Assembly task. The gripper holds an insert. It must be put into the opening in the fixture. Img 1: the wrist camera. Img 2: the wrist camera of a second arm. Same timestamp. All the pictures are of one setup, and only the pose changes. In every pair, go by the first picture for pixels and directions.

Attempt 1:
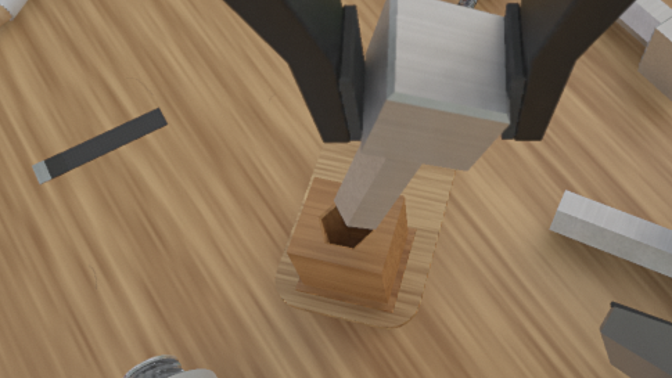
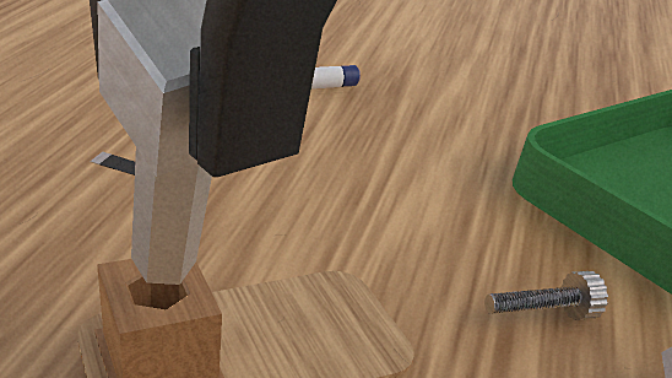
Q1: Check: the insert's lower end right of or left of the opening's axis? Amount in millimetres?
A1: right, 5.2 mm
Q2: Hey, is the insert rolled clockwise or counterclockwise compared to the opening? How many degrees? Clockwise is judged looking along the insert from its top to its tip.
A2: counterclockwise, 14°
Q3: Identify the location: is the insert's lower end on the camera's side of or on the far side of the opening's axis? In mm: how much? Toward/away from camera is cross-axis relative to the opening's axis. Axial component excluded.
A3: camera's side, 2.7 mm
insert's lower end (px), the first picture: (362, 204)
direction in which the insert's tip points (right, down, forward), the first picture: [-0.32, 0.27, 0.91]

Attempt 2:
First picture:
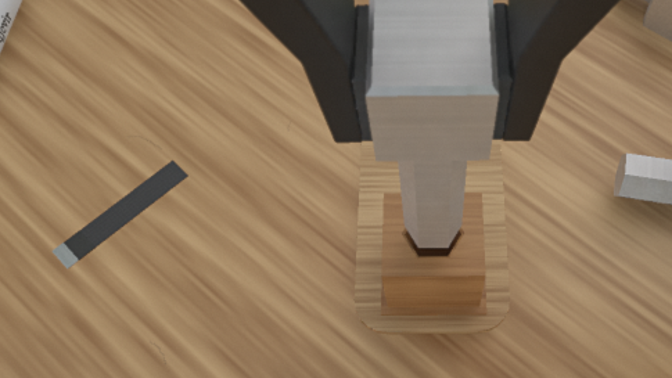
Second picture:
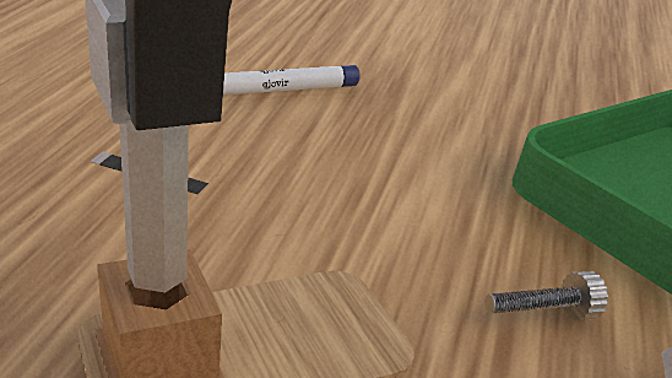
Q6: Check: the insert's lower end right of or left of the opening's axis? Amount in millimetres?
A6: 0.0 mm
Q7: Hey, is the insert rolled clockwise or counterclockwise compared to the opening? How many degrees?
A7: 0°
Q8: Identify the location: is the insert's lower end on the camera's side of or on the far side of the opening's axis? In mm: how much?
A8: 0.0 mm
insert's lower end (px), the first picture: (433, 225)
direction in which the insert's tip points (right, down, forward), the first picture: [0.01, 0.38, 0.92]

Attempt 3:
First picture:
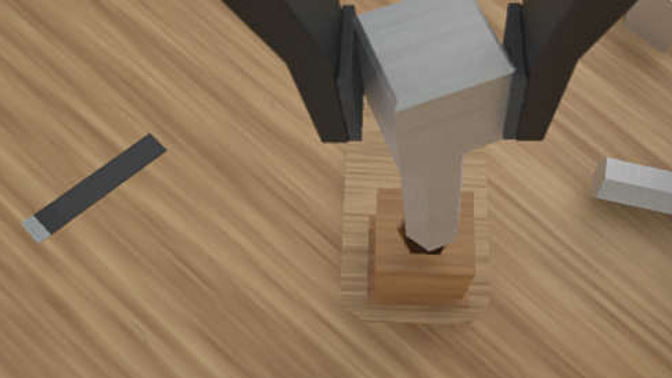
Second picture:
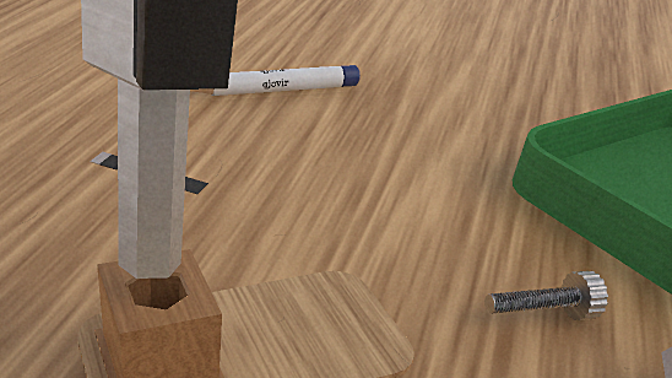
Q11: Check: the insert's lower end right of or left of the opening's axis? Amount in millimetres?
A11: right, 1.4 mm
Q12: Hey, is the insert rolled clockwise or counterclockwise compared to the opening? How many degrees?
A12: counterclockwise, 22°
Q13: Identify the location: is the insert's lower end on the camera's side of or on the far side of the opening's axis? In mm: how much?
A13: camera's side, 1.6 mm
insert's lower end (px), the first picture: (433, 225)
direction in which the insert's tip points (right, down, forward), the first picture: [0.01, 0.38, 0.92]

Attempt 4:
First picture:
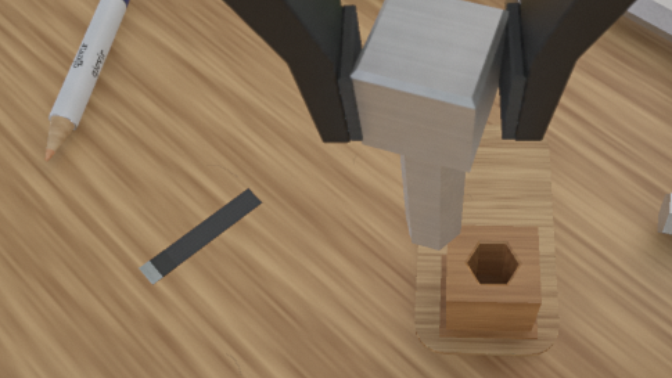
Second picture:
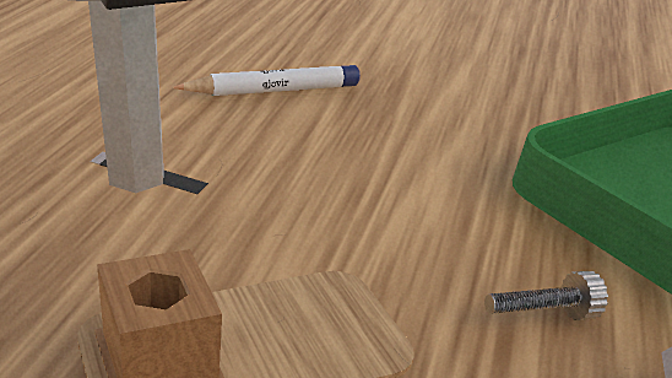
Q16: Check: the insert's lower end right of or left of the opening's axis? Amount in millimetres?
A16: left, 16.6 mm
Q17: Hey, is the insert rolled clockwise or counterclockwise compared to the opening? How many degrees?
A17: clockwise, 16°
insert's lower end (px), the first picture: (433, 225)
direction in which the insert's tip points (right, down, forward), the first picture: [0.01, 0.38, 0.92]

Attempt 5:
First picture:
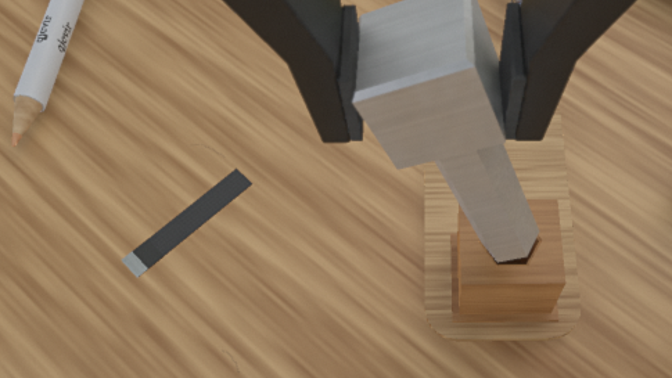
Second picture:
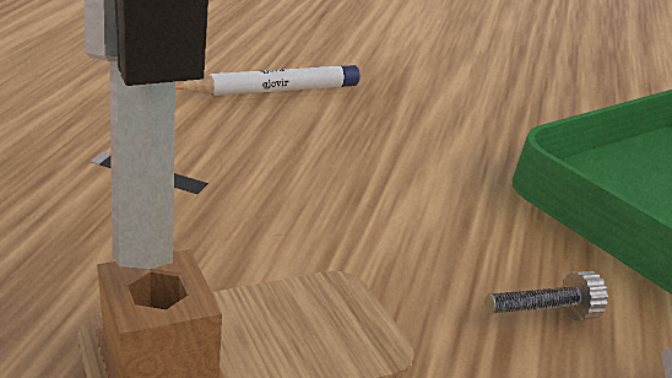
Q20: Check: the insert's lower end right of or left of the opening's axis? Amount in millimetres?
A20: left, 0.3 mm
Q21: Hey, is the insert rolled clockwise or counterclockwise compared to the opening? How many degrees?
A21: counterclockwise, 1°
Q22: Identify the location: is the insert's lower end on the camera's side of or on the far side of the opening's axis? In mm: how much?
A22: camera's side, 3.3 mm
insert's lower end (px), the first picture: (510, 237)
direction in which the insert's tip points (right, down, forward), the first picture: [0.36, 0.46, 0.81]

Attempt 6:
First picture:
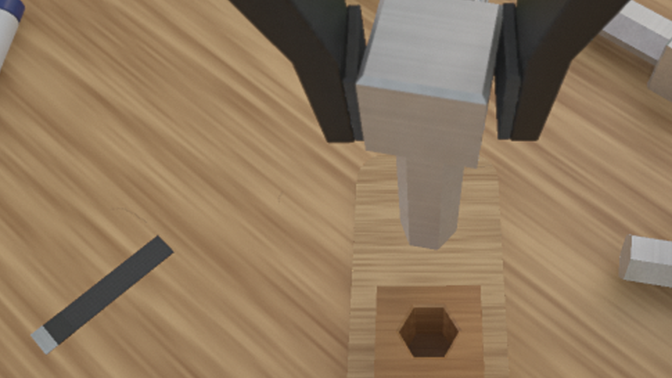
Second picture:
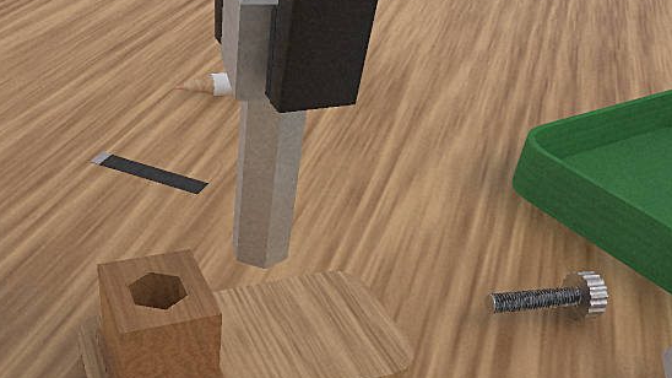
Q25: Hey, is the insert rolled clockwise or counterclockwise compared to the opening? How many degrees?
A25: clockwise, 11°
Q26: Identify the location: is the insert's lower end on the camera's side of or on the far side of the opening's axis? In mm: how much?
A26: far side, 25.8 mm
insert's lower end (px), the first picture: (428, 225)
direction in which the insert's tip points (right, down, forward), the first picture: [-0.01, 0.39, 0.92]
